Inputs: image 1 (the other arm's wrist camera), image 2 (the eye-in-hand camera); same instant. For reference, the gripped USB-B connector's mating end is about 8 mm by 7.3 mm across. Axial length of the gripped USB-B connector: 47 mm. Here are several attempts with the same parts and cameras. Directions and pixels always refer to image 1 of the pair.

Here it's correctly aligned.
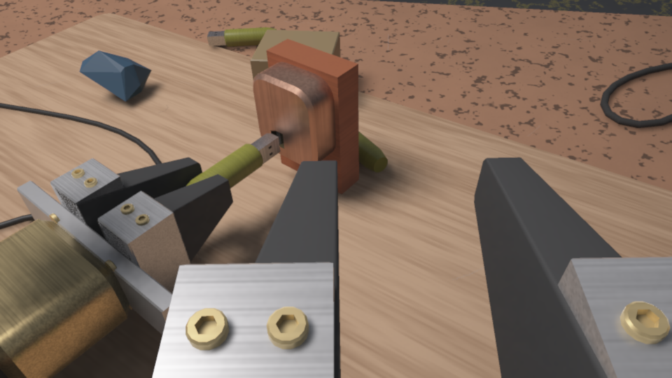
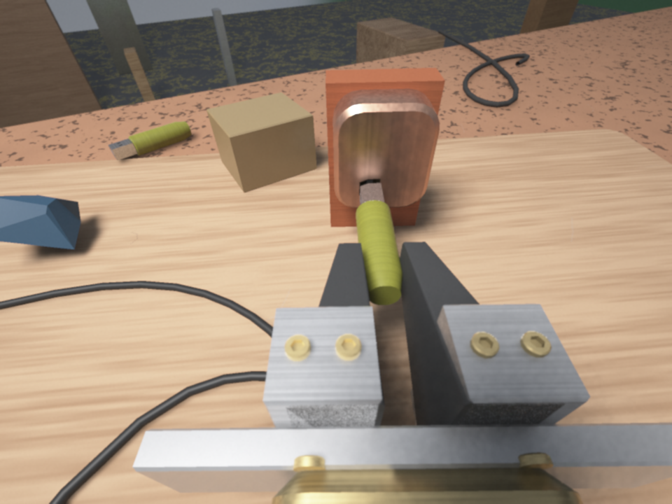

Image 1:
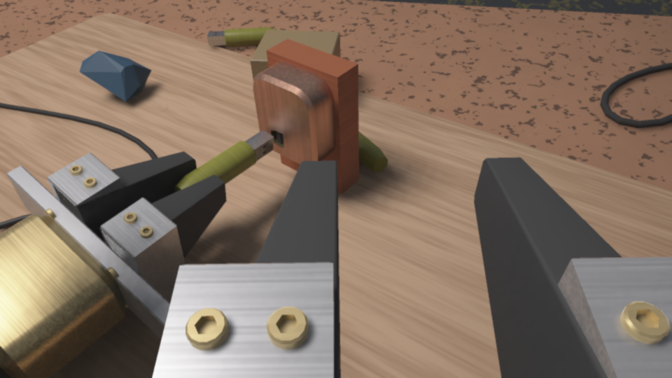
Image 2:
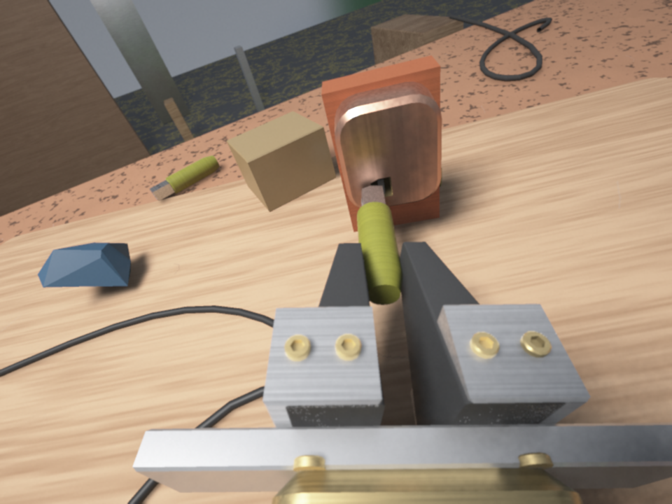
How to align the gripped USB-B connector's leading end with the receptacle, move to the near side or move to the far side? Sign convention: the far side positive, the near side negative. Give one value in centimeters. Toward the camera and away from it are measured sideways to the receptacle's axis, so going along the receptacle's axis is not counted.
-0.34
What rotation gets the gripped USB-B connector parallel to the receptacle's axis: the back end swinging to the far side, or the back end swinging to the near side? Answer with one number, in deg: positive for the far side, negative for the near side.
0
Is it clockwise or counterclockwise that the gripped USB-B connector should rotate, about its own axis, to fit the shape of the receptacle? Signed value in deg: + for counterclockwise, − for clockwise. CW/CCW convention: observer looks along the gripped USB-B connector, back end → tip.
11
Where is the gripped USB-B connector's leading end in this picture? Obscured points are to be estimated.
(267, 139)
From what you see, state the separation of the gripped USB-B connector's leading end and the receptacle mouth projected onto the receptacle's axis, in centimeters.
0.20

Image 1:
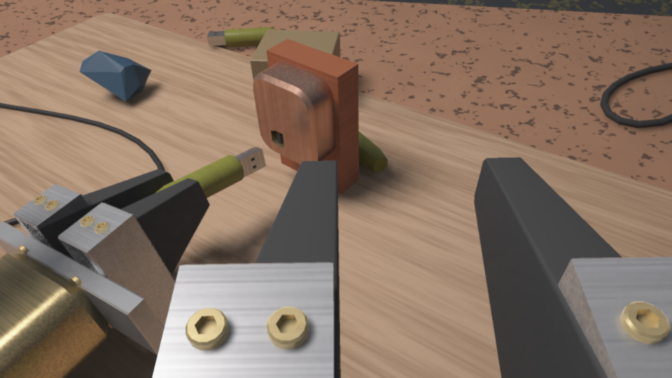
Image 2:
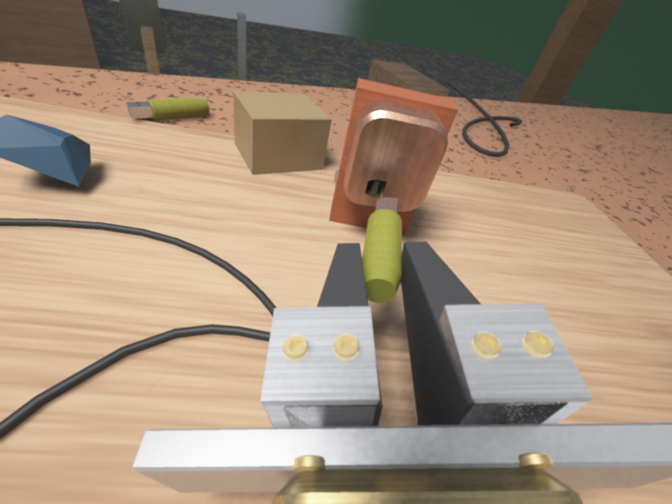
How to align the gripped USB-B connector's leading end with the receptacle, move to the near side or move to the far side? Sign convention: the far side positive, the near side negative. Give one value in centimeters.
0.35
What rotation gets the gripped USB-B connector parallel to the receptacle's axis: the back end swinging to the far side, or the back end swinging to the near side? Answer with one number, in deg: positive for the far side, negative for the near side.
-2
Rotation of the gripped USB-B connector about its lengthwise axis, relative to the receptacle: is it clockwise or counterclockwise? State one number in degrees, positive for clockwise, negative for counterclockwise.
-11
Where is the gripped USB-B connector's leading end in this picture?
(259, 155)
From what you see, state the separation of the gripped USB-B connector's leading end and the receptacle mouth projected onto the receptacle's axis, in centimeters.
1.43

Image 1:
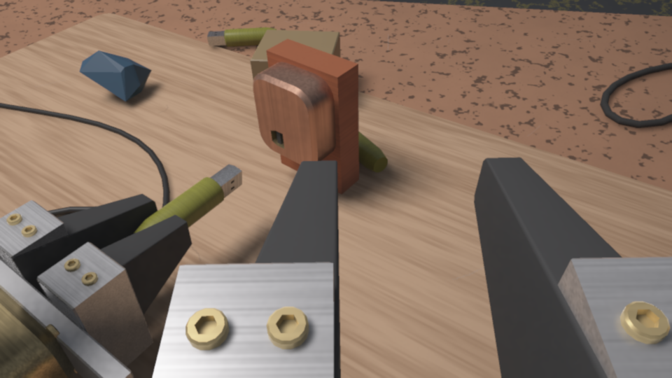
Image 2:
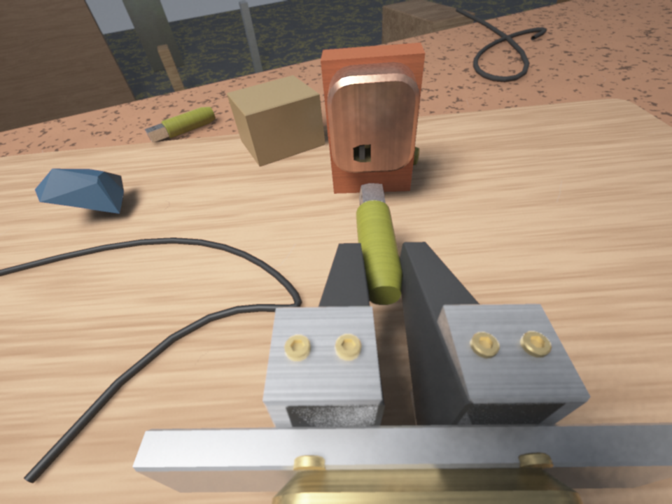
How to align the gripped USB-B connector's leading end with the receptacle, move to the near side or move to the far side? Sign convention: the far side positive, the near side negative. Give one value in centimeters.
0.20
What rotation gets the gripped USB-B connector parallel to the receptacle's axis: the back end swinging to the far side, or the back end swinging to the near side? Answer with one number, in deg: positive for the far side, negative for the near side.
3
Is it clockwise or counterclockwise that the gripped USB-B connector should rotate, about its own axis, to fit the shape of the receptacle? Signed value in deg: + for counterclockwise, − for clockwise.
10
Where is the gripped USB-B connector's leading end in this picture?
(235, 173)
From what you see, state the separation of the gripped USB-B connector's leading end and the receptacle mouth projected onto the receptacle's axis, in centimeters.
2.73

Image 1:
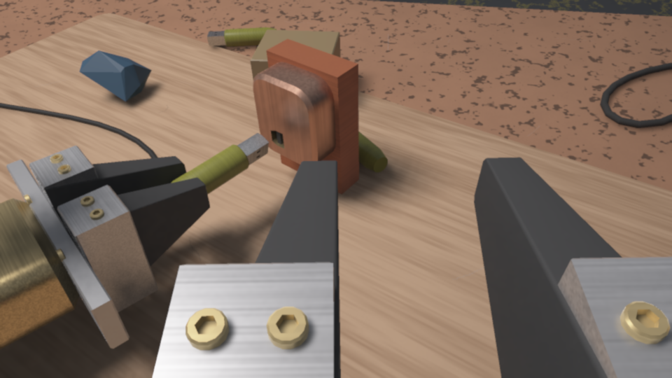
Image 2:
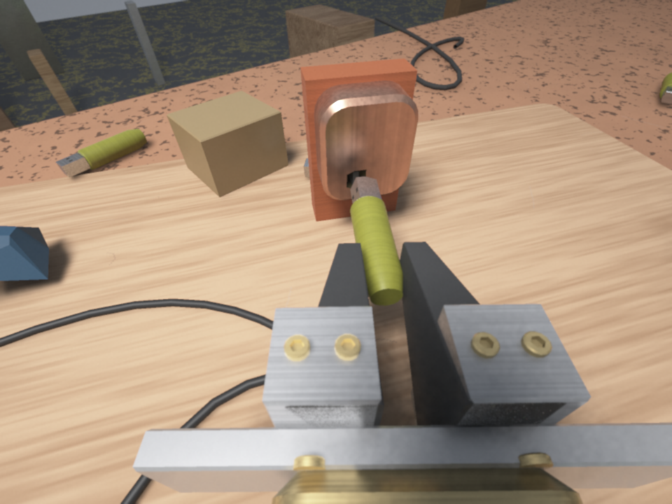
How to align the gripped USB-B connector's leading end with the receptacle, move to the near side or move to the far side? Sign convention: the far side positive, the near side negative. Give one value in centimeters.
0.24
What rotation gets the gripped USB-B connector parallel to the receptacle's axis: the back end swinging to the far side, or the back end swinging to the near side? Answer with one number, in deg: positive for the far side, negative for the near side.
-7
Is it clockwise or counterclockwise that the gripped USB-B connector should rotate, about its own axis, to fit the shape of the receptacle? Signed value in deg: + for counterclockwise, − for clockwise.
20
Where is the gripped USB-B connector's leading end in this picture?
(263, 142)
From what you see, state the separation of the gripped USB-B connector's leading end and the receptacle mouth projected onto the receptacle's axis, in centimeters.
0.84

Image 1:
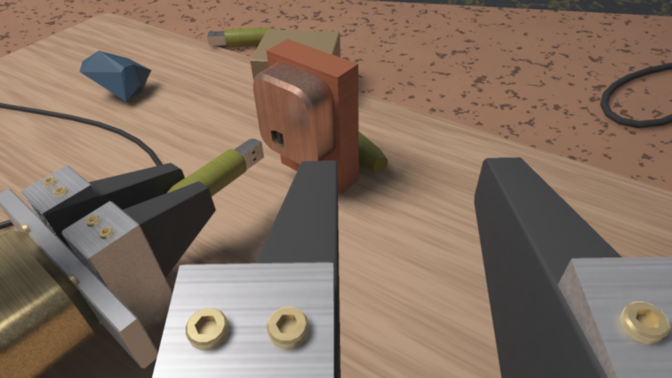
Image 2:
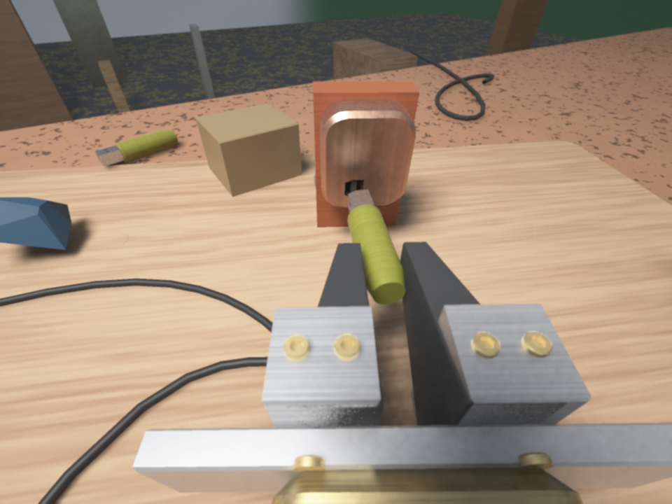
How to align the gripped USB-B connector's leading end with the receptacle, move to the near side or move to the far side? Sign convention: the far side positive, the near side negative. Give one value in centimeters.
0.21
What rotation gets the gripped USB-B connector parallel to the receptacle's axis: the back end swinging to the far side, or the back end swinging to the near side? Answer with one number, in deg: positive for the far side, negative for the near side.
4
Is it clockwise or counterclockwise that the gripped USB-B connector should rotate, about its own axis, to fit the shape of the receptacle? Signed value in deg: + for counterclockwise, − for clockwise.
-2
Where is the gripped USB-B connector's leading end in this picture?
(257, 146)
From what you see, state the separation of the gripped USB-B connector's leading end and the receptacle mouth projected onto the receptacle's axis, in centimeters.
1.21
